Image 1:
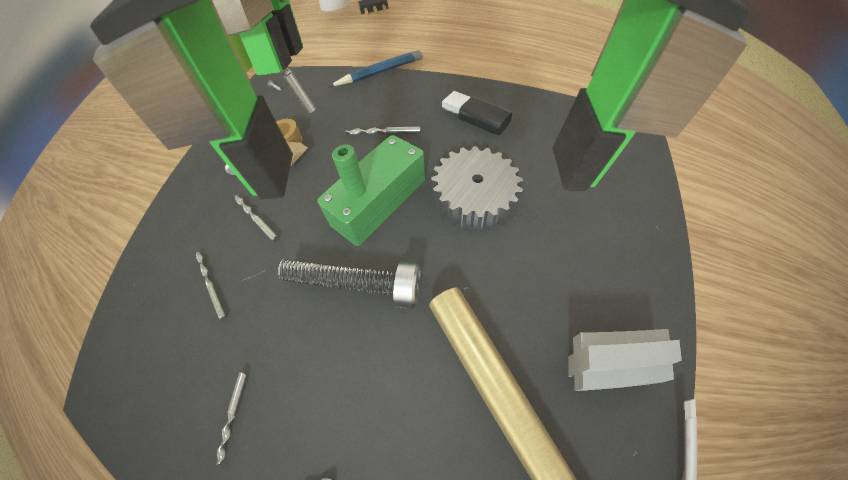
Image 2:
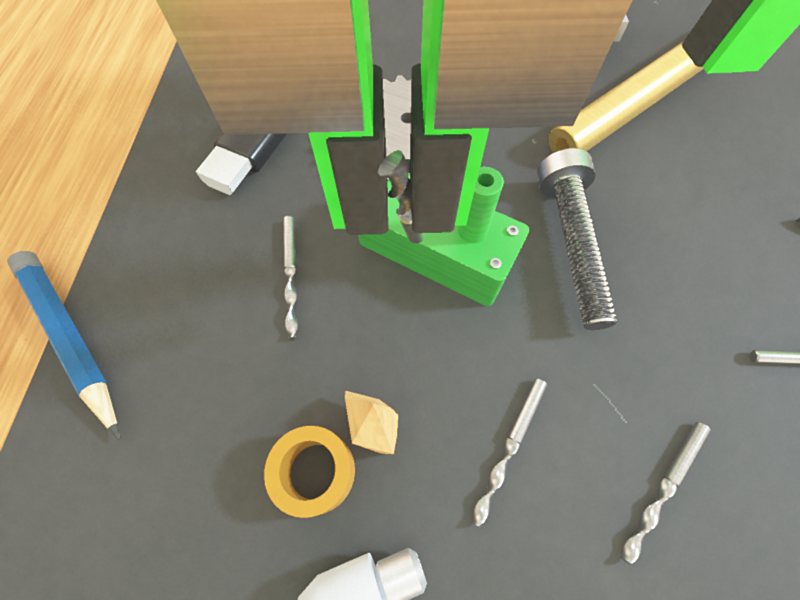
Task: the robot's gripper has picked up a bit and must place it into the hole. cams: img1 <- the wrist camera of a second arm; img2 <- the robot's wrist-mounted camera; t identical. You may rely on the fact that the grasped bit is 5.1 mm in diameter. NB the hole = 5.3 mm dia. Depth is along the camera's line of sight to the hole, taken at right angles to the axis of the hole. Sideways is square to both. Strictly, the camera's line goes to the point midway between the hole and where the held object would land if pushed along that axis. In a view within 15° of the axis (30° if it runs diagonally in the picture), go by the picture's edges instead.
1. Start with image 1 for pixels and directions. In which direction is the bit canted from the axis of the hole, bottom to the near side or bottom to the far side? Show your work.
If it were straight, the bit would be seen about 56° from end-on
It's seen about 73° from end-on
Its upper end leans 73 - 56 = 17° to the far side, so its bottom points to the near side
So: Near side
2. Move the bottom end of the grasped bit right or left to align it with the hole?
Right
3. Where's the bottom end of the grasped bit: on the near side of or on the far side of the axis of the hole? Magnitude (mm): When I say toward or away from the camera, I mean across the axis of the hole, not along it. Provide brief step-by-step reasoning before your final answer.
Image 1: bottom at (312, 111), hole at (342, 152)
Image 2: bottom at (416, 235), hole at (485, 180)
Let g be the gap along the axis, d the offset away from image 1's camera, and s the offset to the right in image 1
s ≈ -7.5 mm
In image 1 it looks 26.4 mm out along the axis: 0.74 g + 0.67 d + 0.02 s = 26.4
In image 2 it looks -18.5 mm out along the axis: 0.63 g - 0.6 d + 0.5 s = -18.5
Solving: g = 7.0 mm, d = 31.9 mm
So: 31.9 mm to the far side
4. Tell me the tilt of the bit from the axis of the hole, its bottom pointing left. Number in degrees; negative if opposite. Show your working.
Bottom at (312, 111)
20 mm back along its center line: (292, 81)
If it were straight, that would be at (301, 81)
The difference has a component of 8.8 px left
At about 2.01 px/mm, that's 8.8 / 2.01 = 4.4 mm
Its upper end leans asin(4.4 / 20) = 13° that way, so its bottom points right
So: -13
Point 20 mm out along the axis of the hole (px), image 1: (332, 120)
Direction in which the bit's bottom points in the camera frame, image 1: [0.36, 0.59, 0.72]
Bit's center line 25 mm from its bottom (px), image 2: (408, 212)
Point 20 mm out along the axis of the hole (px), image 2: (498, 133)
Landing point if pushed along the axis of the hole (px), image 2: (415, 247)
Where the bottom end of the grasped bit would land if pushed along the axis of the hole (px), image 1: (316, 121)
